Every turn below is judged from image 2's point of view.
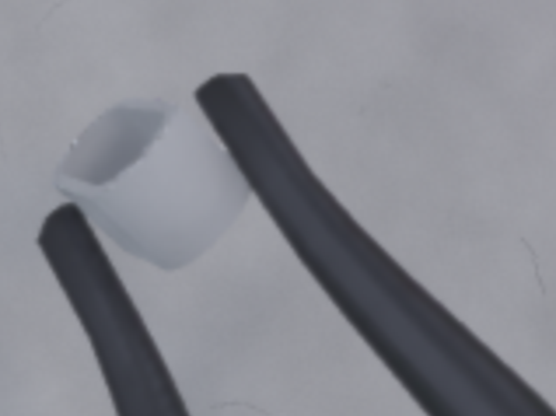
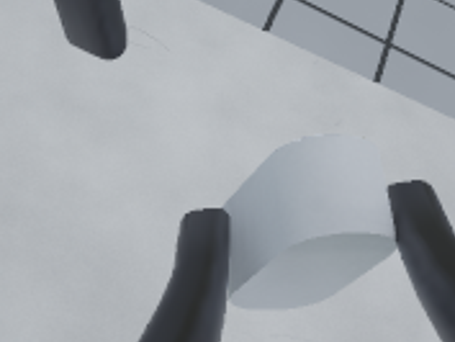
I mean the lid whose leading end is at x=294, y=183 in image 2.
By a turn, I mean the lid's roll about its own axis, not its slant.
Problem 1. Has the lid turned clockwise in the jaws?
yes
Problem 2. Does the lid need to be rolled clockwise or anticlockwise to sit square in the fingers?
anticlockwise
